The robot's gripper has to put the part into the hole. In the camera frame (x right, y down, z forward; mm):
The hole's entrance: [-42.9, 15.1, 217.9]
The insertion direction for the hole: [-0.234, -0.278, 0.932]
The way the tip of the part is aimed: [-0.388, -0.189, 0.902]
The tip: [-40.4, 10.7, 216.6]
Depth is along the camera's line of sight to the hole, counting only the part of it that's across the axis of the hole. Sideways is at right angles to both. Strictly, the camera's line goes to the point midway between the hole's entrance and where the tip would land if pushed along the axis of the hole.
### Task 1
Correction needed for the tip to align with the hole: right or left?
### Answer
Left

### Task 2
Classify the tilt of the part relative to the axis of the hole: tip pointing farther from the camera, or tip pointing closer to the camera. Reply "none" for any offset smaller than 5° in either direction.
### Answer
none

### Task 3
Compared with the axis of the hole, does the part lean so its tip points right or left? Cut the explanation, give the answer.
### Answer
Left

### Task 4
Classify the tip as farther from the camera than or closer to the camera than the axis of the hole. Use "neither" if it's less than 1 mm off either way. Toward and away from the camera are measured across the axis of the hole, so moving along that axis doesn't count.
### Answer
Closer
